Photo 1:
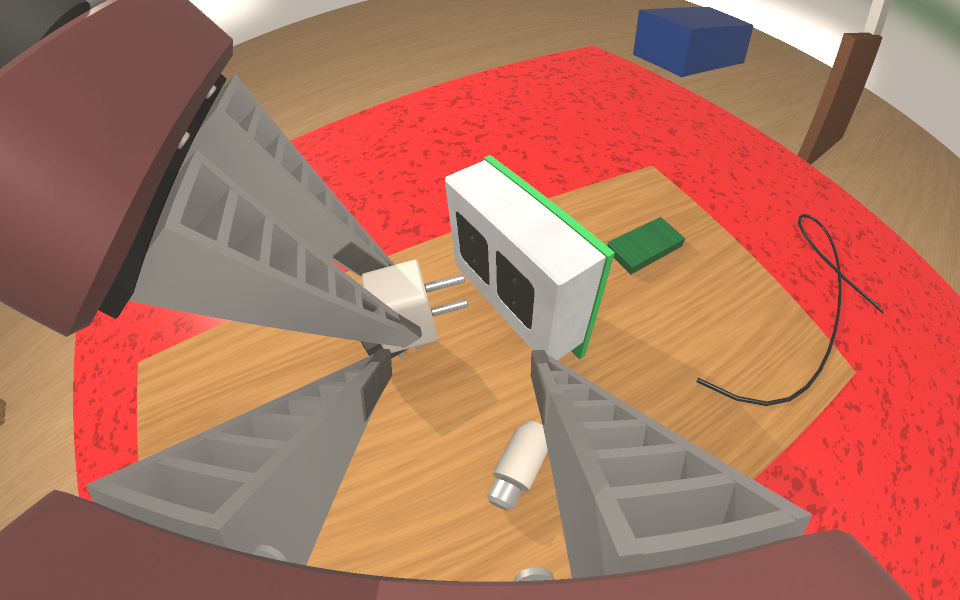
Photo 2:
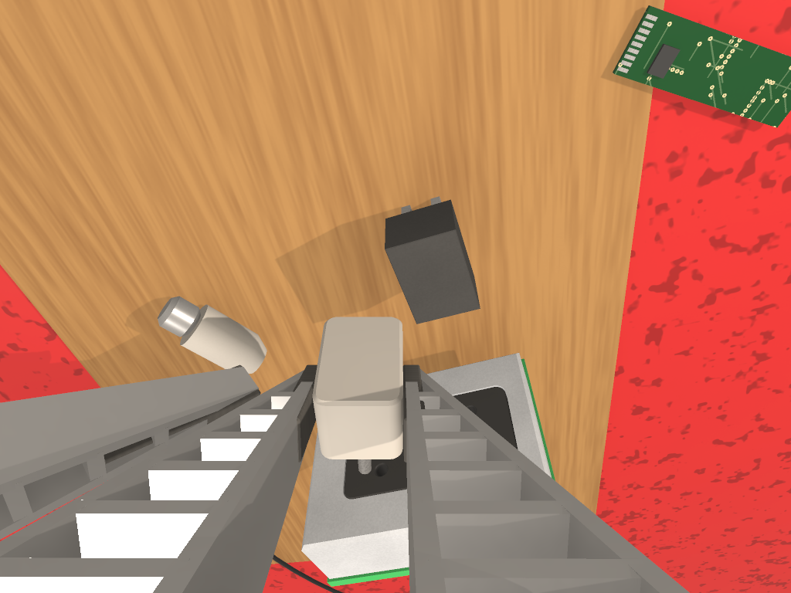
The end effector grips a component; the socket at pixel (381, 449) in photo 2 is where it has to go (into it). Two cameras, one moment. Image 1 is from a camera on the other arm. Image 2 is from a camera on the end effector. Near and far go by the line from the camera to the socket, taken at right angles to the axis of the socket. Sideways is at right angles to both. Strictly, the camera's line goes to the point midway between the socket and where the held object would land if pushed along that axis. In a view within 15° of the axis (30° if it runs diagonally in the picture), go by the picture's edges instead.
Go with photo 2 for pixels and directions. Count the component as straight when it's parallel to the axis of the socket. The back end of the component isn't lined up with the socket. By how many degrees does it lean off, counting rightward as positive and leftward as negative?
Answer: +17°
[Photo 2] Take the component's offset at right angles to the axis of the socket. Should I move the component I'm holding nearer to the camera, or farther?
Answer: I should move it farther.
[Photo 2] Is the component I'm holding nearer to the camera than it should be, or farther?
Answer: It's nearer than it should be.
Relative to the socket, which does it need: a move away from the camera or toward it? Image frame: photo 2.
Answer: away
